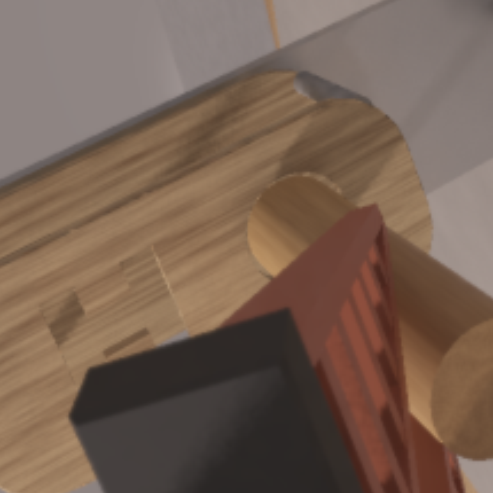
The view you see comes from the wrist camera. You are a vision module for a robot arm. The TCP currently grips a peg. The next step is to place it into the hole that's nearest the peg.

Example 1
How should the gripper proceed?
Move the peg 1.8 mm to the right and 1.7 mm toward the bottom of the picture. Then push it straight in.
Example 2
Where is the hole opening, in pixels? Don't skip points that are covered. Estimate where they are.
(299, 228)
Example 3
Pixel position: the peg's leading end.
(294, 224)
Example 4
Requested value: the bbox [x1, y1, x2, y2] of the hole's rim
[244, 172, 351, 283]
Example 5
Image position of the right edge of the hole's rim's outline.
(351, 220)
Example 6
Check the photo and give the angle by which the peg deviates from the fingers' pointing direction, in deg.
26
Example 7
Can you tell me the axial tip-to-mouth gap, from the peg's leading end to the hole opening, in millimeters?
2.5
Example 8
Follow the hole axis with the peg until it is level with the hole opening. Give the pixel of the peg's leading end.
(290, 221)
